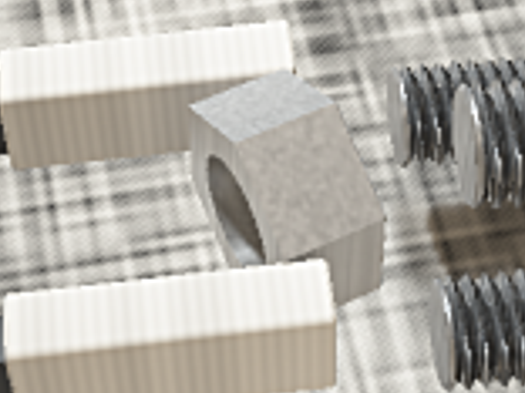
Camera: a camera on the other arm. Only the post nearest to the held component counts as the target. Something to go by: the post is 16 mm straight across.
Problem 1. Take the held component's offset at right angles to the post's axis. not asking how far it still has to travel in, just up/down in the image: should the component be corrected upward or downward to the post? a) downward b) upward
b
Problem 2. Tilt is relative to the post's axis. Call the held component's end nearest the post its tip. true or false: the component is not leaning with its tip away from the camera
false
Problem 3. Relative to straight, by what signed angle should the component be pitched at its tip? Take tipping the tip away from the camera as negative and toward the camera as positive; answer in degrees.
+12°
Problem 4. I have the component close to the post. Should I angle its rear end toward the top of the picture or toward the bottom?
Top
